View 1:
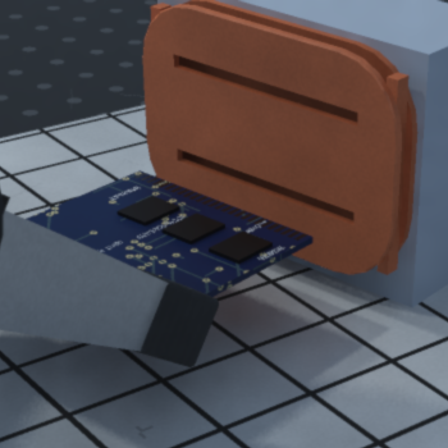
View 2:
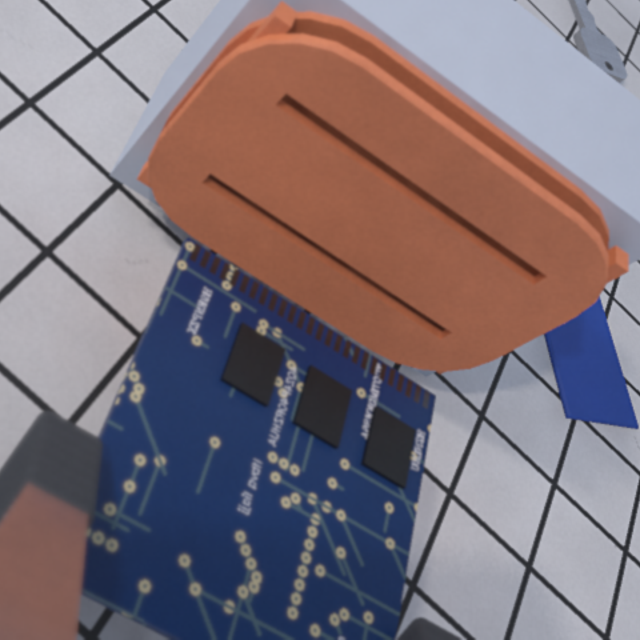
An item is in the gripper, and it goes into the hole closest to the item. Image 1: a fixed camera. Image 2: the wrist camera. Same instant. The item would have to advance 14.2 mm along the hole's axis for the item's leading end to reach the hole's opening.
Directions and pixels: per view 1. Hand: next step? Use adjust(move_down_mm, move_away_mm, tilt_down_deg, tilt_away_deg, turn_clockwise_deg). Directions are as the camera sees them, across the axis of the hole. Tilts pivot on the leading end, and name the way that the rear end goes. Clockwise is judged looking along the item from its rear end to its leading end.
adjust(-0.3, 0.1, 0, 0, 0)
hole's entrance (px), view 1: [262, 185]
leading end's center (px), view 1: [223, 205]
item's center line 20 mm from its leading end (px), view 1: [163, 233]
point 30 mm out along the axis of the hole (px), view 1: [176, 226]
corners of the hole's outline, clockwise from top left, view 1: [177, 148], [354, 212], [353, 225], [177, 160]
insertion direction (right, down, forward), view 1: [0.58, -0.41, 0.70]
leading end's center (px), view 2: [314, 320]
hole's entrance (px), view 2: [331, 260]
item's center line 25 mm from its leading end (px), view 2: [279, 442]
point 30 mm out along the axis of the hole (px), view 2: [293, 393]
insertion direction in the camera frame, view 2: [0.26, -0.71, 0.65]
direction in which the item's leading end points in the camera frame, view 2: [0.26, -0.71, 0.65]
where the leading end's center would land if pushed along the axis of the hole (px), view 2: [331, 261]
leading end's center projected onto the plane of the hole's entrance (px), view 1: [262, 186]
